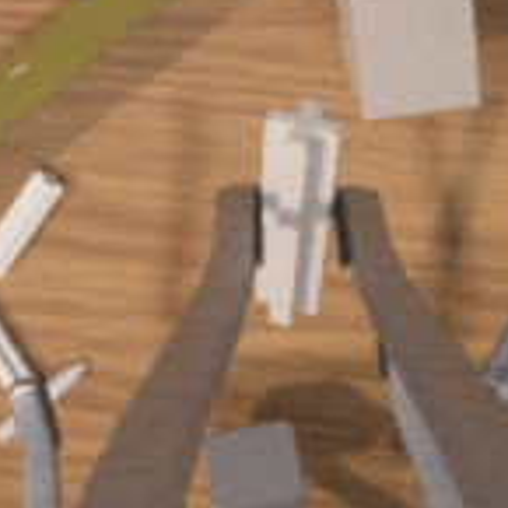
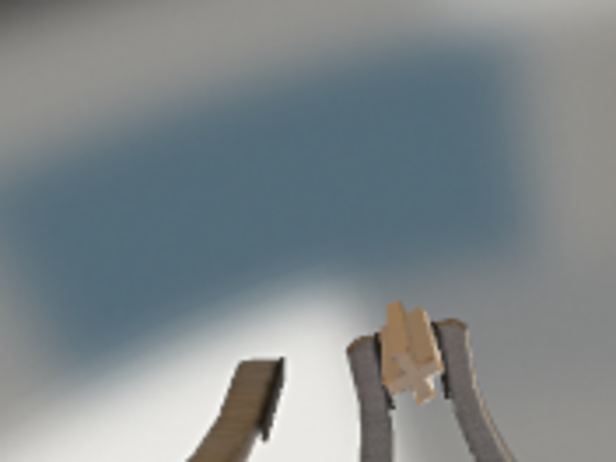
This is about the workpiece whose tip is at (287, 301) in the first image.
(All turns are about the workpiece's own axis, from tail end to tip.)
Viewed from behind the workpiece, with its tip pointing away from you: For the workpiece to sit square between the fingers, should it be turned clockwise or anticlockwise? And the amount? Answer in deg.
18° anticlockwise
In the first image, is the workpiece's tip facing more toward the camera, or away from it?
Away
